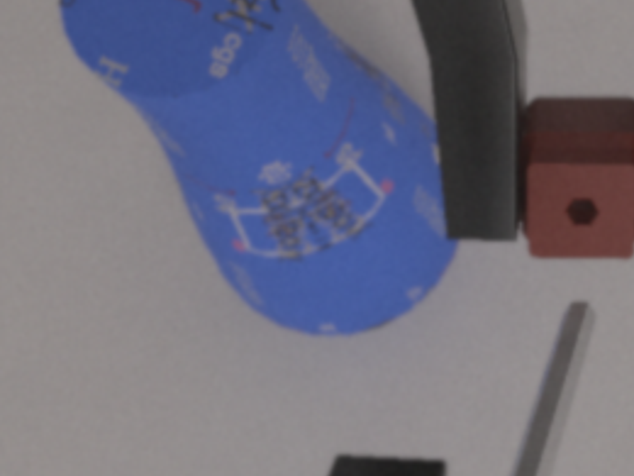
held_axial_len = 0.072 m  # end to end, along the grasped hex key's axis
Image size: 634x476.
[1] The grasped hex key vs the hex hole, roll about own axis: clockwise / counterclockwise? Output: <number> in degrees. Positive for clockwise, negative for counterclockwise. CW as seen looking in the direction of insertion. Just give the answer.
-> 0
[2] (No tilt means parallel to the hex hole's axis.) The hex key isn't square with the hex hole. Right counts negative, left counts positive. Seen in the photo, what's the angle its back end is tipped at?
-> 7°
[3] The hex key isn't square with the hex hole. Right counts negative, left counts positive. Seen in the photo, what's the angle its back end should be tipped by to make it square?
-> -7°
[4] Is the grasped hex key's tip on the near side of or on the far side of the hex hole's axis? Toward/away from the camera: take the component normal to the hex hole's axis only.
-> far side
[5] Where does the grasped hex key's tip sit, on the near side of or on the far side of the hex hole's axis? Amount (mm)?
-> 4 mm to the far side
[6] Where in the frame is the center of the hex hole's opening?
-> (581,212)
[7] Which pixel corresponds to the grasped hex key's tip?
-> (580,313)
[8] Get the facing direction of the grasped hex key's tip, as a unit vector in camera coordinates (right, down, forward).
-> [0.19, -0.46, 0.87]
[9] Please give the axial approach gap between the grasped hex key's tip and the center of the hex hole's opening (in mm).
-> 21
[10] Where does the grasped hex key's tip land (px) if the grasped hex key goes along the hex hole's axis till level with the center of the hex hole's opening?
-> (583,237)
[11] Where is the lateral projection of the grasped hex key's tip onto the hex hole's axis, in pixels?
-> (578,286)
